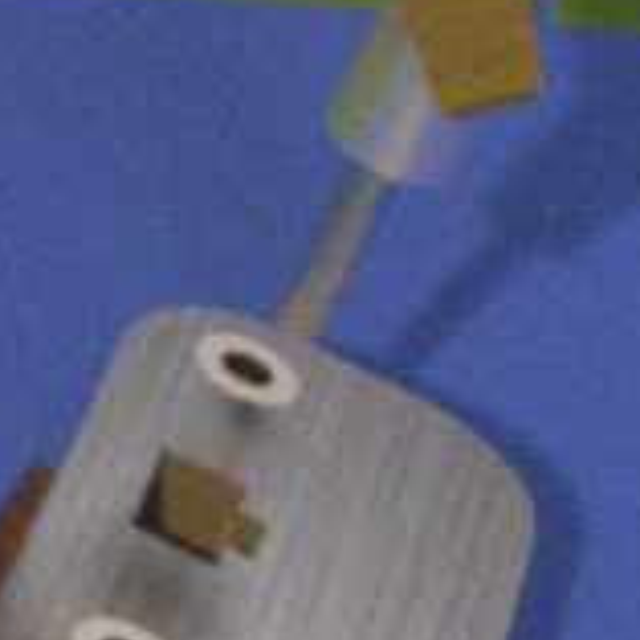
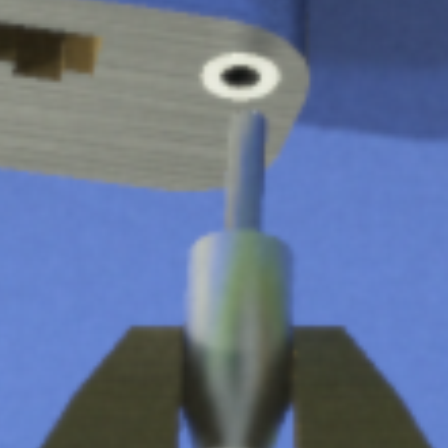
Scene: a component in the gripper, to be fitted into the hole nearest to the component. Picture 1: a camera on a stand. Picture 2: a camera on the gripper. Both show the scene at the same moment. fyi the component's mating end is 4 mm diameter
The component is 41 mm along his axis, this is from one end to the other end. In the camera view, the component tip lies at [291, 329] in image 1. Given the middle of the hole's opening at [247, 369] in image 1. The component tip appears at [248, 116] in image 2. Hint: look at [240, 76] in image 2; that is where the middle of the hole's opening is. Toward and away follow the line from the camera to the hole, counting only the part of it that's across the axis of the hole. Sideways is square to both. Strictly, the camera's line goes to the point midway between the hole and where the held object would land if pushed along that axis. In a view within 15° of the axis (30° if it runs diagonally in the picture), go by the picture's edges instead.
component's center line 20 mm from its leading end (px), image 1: [405, 118]
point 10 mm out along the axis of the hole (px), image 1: [303, 265]
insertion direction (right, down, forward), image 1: [-0.31, 0.72, 0.62]
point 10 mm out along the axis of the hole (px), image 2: [240, 152]
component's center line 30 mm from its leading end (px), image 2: [237, 360]
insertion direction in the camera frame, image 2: [0.01, -0.75, 0.66]
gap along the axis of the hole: 4.0 mm
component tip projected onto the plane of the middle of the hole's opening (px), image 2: [248, 86]
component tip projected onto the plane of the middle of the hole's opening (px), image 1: [268, 371]

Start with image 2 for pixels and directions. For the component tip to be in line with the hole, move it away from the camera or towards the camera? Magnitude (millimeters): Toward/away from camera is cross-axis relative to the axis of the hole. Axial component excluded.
towards, 1.8 mm

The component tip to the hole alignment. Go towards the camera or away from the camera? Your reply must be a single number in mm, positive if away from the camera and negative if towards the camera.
-1.8

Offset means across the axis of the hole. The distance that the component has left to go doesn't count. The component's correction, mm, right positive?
-0.8 mm

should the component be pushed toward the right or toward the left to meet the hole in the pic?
toward the left

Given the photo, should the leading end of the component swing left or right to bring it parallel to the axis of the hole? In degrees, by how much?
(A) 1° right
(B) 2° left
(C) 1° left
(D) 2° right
B

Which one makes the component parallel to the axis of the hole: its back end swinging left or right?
right
